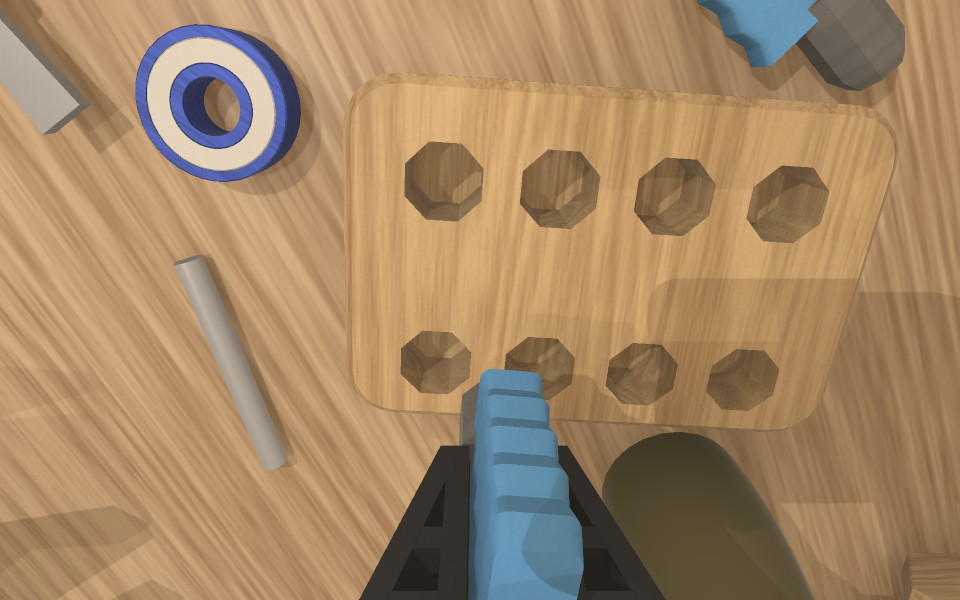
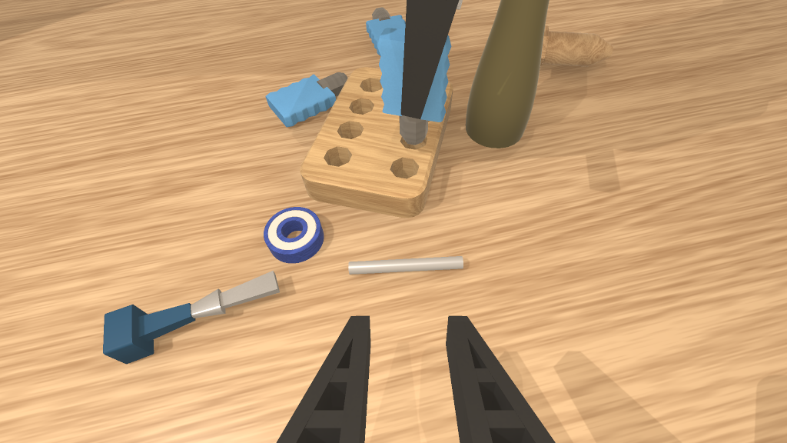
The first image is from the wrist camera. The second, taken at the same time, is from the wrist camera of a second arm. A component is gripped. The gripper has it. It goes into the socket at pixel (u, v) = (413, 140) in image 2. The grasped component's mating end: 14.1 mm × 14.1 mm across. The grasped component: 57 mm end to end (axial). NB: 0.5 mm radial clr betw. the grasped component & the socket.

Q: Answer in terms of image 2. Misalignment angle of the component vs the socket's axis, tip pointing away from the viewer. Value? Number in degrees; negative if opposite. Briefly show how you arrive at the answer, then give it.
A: Tip at (413, 138)
10 mm back along its center line: (413, 123)
If it were straight, that would be at (414, 124)
The difference has a component of 0.3 px away from the viewer
At about 1.28 px/mm, that's 0.3 / 1.28 = 0.2 mm
Its rear end leans asin(0.2 / 10) = 1° that way, so its tip points toward the viewer
=> -1
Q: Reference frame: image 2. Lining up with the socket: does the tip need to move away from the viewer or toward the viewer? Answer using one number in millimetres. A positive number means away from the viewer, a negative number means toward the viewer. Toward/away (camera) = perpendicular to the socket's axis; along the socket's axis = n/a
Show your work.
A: Image 2: tip at (413, 138), socket at (413, 140)
Image 1: tip at (495, 399), socket at (539, 369)
Let g be the gap along the axis, d the offset away from image 2's camera, and s the offset to the right in image 2
s ≈ 0.0 mm
In image 2 it looks 0.9 mm out along the axis: 0.73 g + 0.68 d = 0.9
In image 1 it looks -10.0 mm across the axis (right is positive): 1.0 d - 0.08 s = -10.0
Solving: g = 10.5 mm, d = -10.0 mm
=> 10.0
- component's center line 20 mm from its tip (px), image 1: (501, 458)
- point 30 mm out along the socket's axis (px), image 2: (414, 97)
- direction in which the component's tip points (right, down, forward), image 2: [0.04, 0.59, 0.81]
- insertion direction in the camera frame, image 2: [0.03, 0.57, 0.82]
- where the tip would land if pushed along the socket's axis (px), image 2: (413, 152)
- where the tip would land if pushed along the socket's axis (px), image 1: (493, 375)
